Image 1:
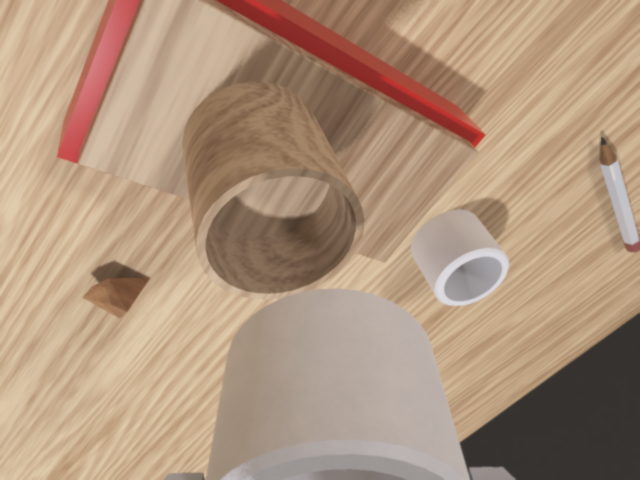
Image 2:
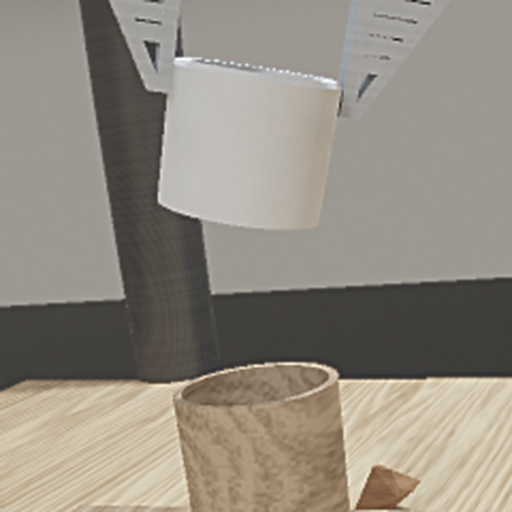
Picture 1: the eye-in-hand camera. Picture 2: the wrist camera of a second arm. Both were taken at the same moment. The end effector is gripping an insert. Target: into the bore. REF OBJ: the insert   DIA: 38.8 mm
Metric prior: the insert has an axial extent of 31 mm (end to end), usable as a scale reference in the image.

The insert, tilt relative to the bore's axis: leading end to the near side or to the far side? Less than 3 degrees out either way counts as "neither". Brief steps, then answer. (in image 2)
If it were straight, the insert would be seen about 87° from end-on
It's seen about 80° from end-on
Its rear end leans 87 - 80 = 7° to the near side, so its leading end points to the far side
Answer: Far side

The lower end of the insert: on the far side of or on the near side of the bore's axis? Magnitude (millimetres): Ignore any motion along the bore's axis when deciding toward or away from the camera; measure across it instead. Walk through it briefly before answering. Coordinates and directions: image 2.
Image 2: leading end at (238, 210), bore at (254, 384)
Image 1: leading end at (330, 369), bore at (283, 240)
Let g be the gap along the axis, d the offset away from image 2's camera, and s the offset to the right in image 2
s ≈ 1.4 mm
In image 2 it looks 41.4 mm out along the axis: 0.97 g + 0.24 d = 41.4
In image 1 it looks 25.9 mm out along the axis: 0.68 g + 0.67 d - 0.28 s = 25.9
Solving: g = 44.0 mm, d = -5.4 mm
Answer: Near side, 5.4 mm

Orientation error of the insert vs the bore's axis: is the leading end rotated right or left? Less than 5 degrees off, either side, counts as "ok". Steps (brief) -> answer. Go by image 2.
Leading end at (238, 210)
30 mm back along its center line: (256, 72)
If it were straight, that would be at (221, 72)
The difference has a component of 35.2 px right
At about 4.44 px/mm, that's 35.2 / 4.44 = 7.9 mm
Its rear end leans asin(7.9 / 30) = 15° that way, so its leading end points left
Answer: Left
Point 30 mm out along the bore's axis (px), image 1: (312, 330)
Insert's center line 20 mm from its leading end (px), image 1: (335, 465)
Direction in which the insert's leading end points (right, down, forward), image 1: [-0.02, -0.54, 0.84]
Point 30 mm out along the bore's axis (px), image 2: (240, 268)
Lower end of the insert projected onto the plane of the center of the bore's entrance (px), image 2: (260, 388)
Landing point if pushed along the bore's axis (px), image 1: (281, 223)
